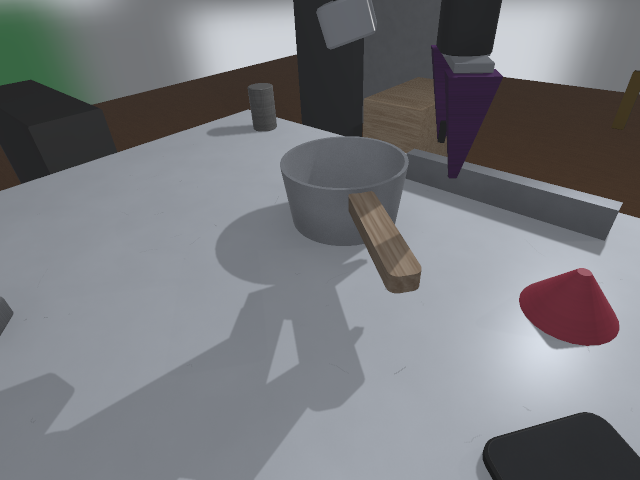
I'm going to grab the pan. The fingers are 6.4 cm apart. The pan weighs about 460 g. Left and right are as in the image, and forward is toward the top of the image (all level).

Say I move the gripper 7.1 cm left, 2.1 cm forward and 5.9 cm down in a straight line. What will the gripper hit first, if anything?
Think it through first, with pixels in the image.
Path of the gripper's tip: (445, 158) to (353, 211)
Height above the table: 8.4 cm to 2.5 cm
After 3.6 cm, a finger hits the pan at (407, 163).
Answer: The pan
